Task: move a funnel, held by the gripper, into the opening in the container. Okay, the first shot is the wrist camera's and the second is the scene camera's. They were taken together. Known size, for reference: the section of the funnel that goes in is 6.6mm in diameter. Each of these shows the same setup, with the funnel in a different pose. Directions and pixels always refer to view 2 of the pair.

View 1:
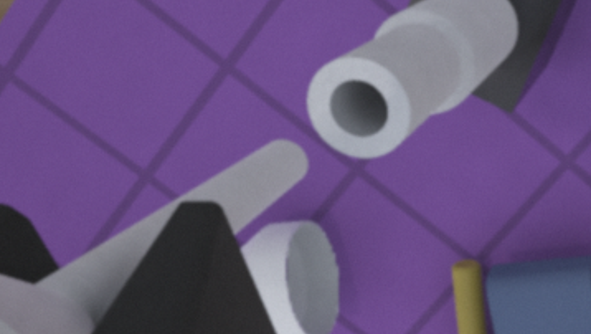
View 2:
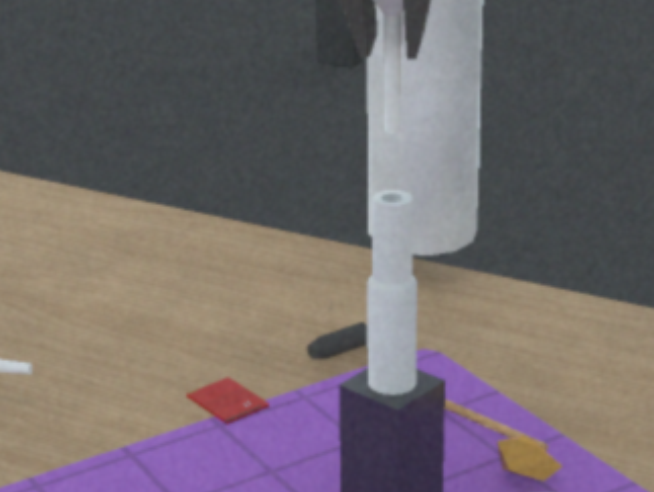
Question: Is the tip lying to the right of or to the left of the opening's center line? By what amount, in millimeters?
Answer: 0 mm
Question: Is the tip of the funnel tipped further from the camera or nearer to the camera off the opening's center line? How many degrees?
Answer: 0.0°
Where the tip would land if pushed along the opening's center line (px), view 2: (392, 197)

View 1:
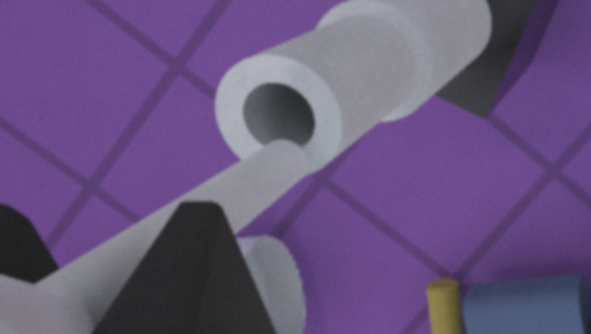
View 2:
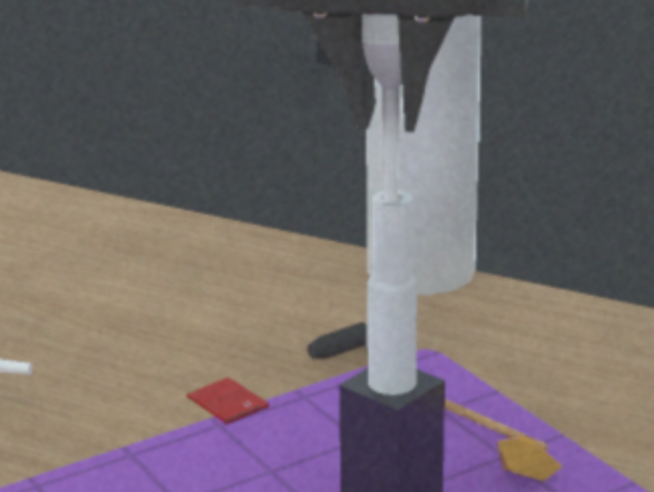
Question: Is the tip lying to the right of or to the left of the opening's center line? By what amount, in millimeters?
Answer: Left, 1 mm
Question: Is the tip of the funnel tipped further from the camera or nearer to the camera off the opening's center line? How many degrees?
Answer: 0.0°
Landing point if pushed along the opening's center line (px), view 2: (390, 203)

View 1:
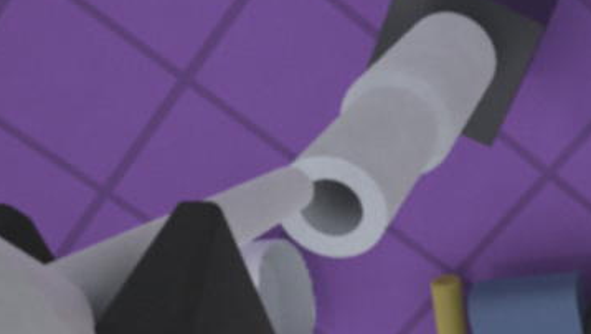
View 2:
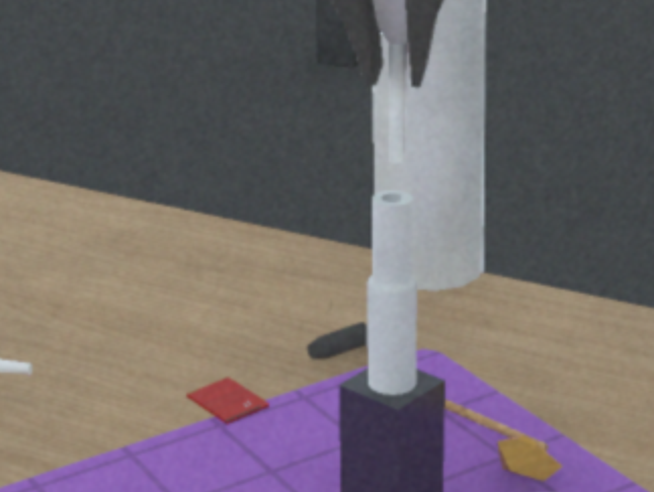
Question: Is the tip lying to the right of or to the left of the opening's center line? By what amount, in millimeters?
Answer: Right, 2 mm
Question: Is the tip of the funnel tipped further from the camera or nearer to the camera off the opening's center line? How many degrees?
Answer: Nearer, 10.1°
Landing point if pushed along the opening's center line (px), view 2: (397, 190)

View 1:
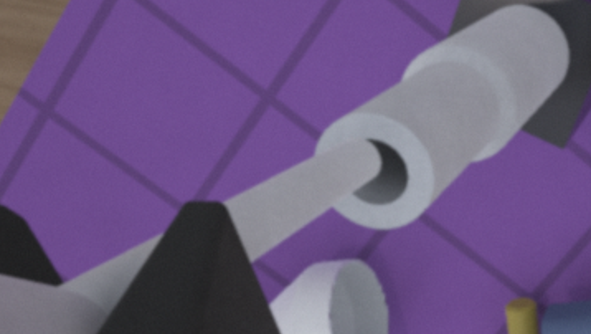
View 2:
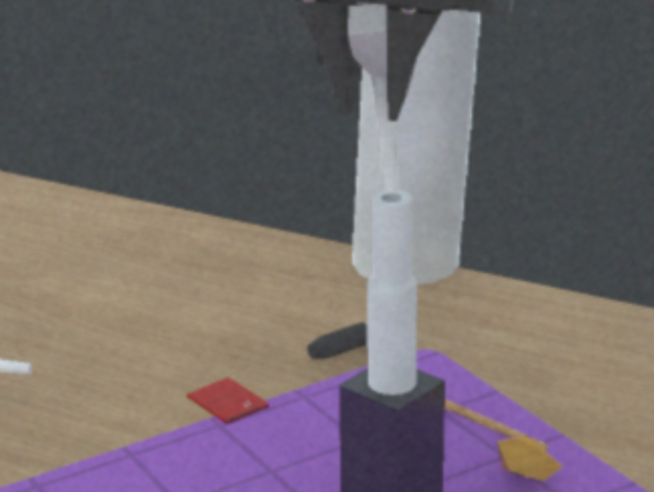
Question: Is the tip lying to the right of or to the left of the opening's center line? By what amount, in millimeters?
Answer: 0 mm
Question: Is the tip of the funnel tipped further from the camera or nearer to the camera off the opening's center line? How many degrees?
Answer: Nearer, 1.1°
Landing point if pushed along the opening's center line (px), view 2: (393, 195)

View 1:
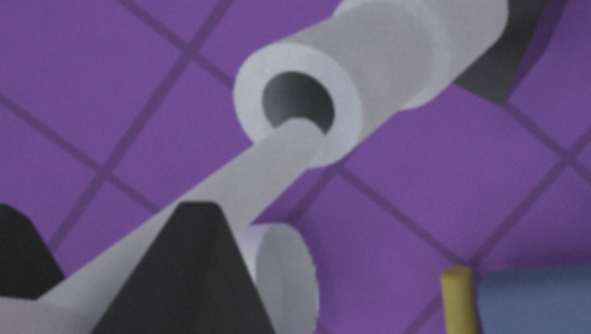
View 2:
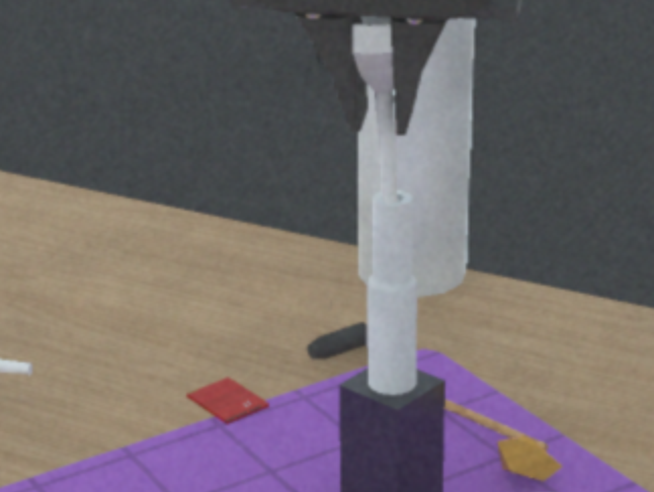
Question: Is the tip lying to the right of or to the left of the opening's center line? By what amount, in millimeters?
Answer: Left, 1 mm
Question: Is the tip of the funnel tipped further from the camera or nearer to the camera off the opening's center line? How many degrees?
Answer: Further, 3.4°
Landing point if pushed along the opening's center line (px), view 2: (390, 201)

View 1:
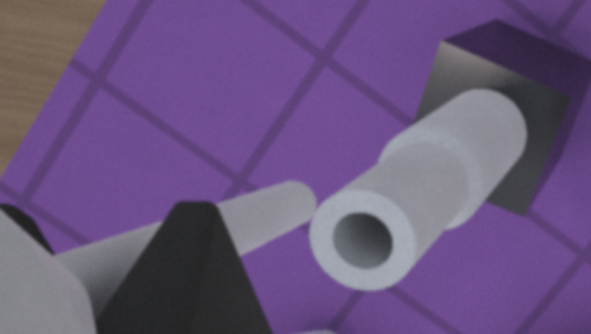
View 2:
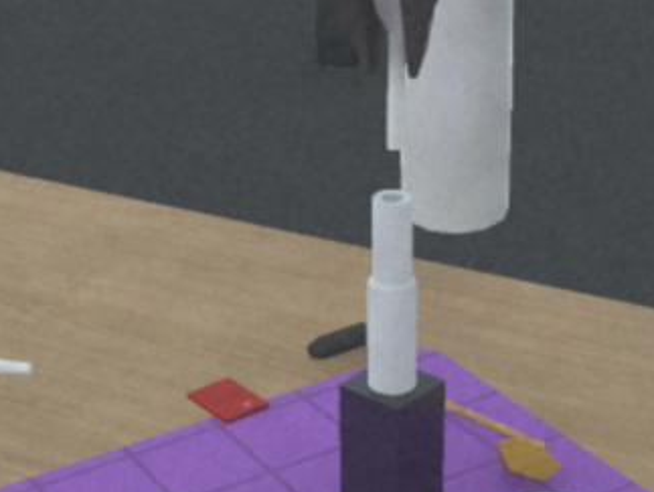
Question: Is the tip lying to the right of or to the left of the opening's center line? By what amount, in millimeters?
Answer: Right, 1 mm
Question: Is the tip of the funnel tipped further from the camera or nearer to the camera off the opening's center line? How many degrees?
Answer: Nearer, 5.2°
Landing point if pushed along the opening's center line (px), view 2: (394, 187)
